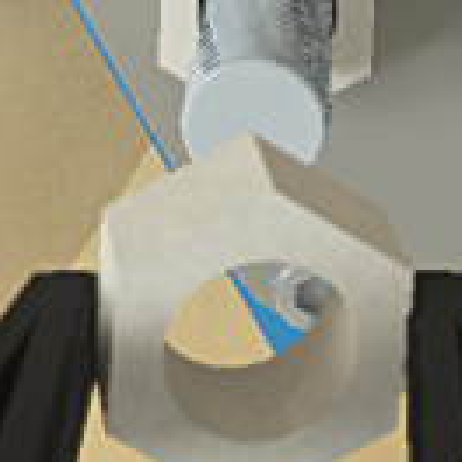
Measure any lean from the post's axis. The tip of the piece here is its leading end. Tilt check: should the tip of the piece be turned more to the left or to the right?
right
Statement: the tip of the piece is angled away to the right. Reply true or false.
false
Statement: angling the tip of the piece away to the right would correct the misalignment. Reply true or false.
true
